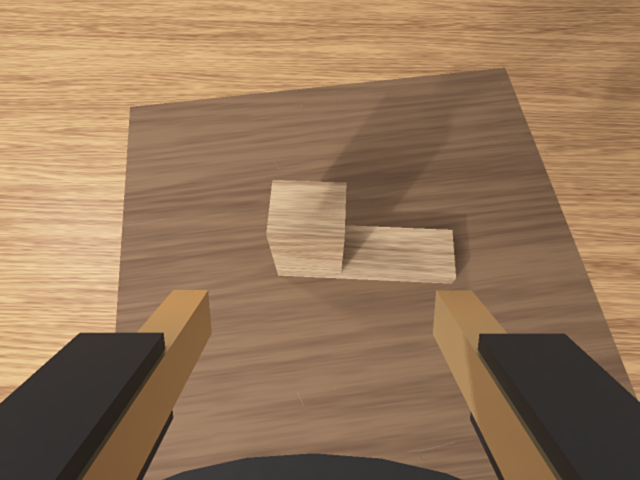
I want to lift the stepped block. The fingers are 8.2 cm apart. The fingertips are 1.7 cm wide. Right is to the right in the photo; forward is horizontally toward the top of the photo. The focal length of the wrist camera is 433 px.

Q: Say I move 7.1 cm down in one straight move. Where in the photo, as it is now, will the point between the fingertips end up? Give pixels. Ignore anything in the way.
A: (322, 345)

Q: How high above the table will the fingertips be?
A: 3.4 cm

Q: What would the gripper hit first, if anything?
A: Nothing
